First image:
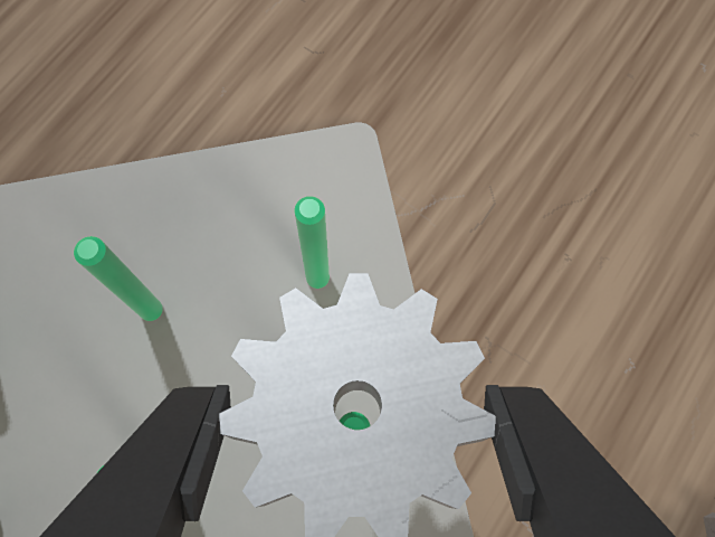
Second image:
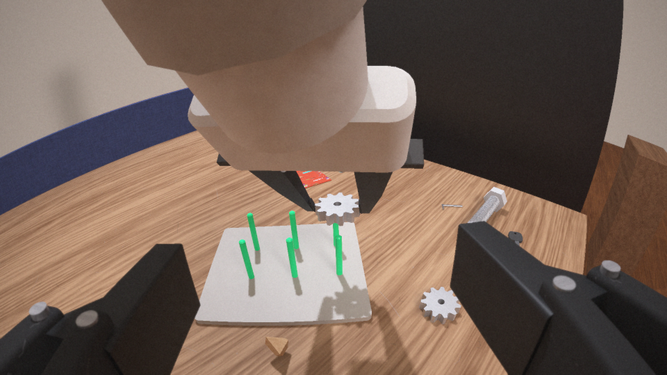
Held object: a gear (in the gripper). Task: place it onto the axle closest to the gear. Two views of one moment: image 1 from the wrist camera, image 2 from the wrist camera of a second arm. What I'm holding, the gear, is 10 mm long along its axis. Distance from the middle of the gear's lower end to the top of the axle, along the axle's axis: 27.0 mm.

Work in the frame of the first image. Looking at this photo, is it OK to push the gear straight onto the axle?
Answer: Yes. It's lined up and straight, so slide it straight on.
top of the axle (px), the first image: (354, 428)
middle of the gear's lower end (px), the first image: (357, 412)
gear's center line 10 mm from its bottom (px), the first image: (357, 405)
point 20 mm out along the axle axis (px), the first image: (355, 417)
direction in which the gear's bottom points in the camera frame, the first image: [0.00, 0.31, 0.95]
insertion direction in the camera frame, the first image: [-0.02, 0.31, 0.95]
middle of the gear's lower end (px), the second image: (337, 213)
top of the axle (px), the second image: (338, 236)
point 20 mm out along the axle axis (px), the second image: (337, 219)
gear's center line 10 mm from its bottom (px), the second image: (337, 204)
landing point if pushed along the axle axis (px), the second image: (338, 236)
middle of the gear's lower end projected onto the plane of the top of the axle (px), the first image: (354, 427)
